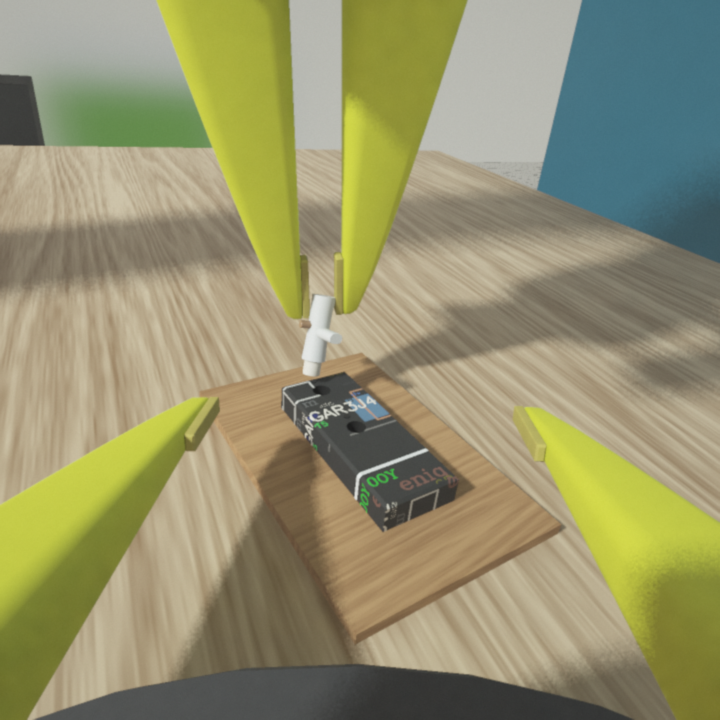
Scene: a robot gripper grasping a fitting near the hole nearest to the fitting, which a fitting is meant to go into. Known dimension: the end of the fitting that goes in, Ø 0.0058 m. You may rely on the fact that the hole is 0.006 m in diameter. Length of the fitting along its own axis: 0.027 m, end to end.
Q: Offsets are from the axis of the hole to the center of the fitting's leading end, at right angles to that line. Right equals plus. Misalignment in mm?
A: -3.7 mm
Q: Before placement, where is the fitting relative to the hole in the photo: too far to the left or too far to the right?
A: It's too far to the left.
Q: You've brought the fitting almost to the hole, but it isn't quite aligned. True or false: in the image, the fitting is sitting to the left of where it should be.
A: True
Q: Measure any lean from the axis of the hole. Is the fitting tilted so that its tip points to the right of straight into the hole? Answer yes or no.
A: no
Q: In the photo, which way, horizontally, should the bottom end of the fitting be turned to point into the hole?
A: Right
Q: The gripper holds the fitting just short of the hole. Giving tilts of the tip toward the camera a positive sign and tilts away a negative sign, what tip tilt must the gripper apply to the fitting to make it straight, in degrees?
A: -20.1°
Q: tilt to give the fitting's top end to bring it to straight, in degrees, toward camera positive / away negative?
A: +20.1°
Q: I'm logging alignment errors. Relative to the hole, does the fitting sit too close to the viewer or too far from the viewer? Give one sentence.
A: It sits too far from the viewer.
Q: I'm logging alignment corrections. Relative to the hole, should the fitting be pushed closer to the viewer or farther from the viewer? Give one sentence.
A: It should be pushed closer to the viewer.
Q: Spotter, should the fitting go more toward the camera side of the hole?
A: Yes
